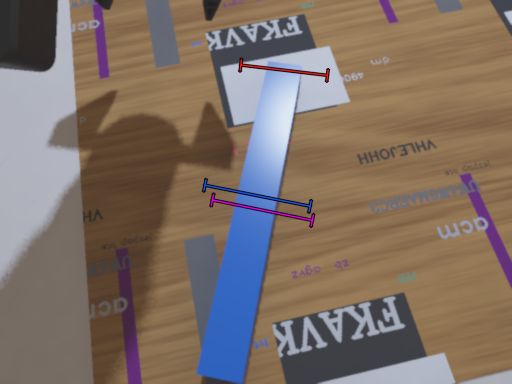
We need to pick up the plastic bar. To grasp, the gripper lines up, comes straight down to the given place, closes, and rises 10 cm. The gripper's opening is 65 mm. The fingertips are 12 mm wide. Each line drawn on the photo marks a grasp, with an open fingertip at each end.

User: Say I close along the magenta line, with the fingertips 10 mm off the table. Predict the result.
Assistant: It's held firmly, and lifts cleanly.
